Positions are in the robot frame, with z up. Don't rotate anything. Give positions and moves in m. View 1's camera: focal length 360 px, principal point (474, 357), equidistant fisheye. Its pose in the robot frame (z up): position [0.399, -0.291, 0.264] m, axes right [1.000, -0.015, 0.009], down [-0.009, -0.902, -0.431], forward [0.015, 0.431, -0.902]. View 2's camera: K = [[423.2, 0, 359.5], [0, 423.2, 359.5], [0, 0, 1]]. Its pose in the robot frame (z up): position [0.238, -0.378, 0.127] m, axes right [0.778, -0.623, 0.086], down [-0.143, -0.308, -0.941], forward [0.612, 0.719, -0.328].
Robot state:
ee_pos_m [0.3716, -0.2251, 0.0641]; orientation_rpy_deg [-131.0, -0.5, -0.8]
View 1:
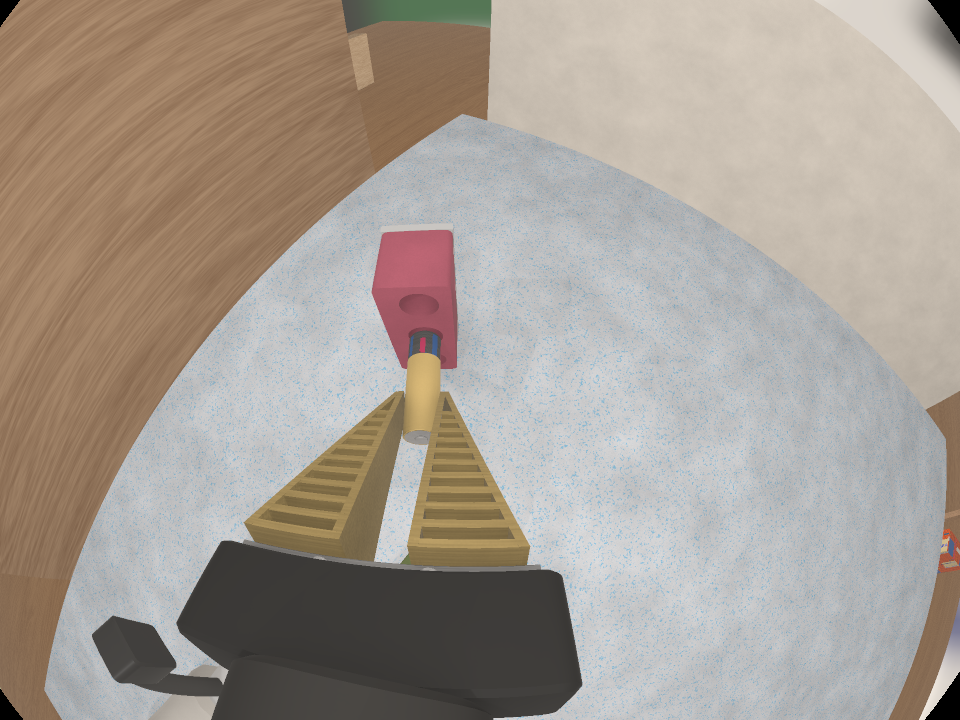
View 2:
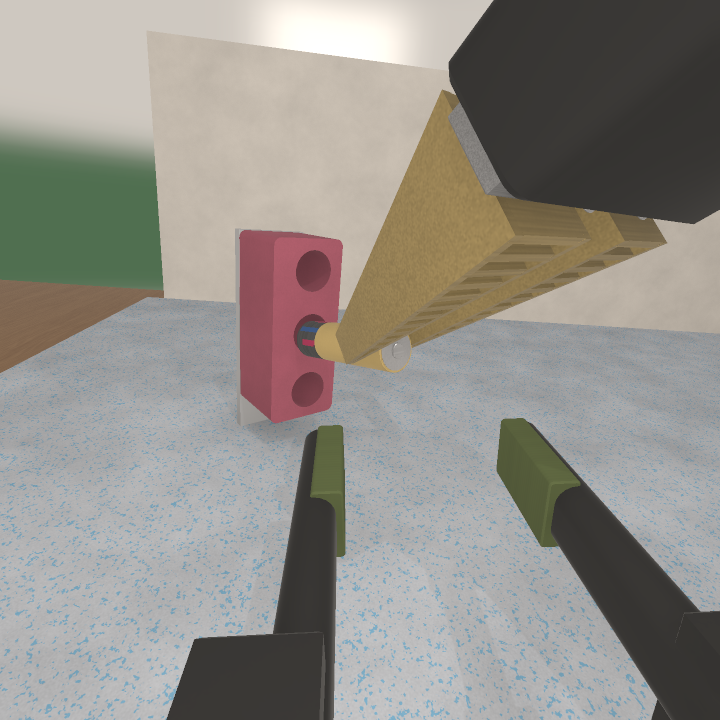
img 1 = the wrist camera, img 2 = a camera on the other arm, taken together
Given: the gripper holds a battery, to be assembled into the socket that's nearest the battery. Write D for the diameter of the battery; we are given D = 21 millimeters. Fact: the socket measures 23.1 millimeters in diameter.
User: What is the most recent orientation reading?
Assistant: [-131.0, -0.5, -0.8]
